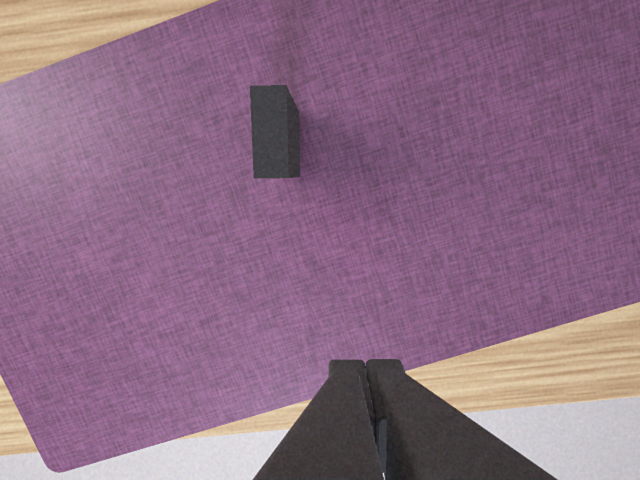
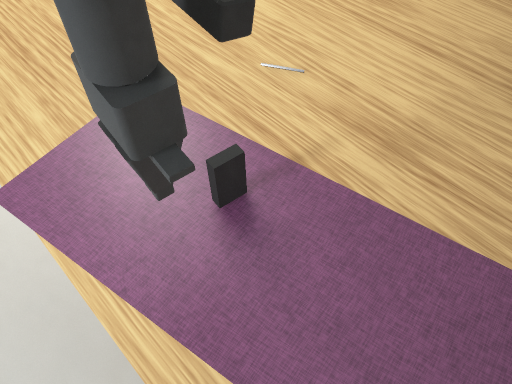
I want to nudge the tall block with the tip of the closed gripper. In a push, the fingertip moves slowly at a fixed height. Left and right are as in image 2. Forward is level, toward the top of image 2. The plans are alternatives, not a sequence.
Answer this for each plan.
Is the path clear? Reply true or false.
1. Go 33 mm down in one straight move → true
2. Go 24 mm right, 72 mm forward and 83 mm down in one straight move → false
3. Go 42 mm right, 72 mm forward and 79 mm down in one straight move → false
